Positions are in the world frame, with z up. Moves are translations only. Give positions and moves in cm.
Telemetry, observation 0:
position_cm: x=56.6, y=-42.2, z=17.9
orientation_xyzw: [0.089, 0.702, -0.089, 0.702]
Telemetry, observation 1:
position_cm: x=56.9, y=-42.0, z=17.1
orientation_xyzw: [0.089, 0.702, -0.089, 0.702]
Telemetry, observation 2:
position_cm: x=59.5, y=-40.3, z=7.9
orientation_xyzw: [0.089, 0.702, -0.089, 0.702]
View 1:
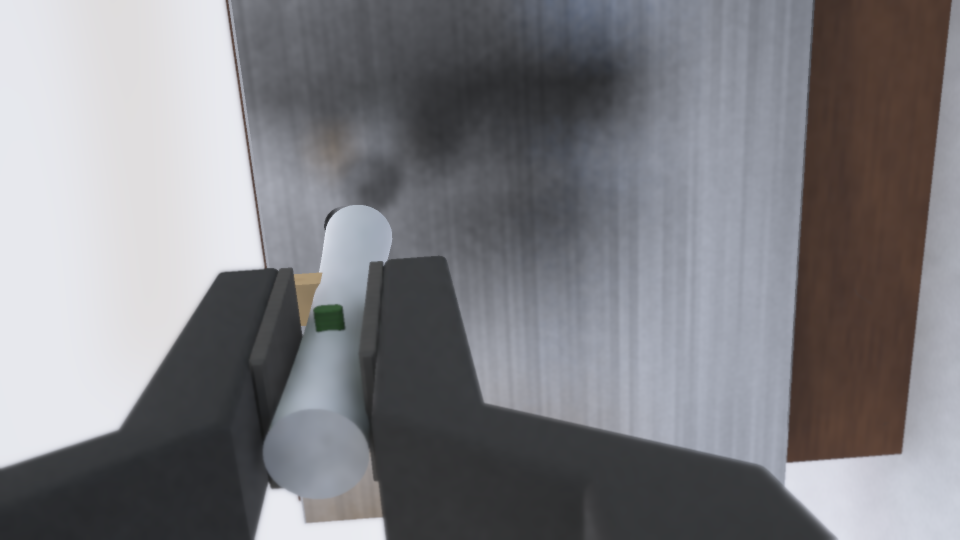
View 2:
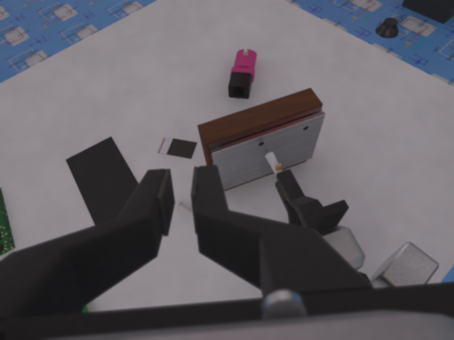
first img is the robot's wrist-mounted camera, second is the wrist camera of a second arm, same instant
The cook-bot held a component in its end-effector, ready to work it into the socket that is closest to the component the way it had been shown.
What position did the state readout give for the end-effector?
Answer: x=59.5, y=-40.3, z=7.9
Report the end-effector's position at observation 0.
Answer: x=56.6, y=-42.2, z=17.9
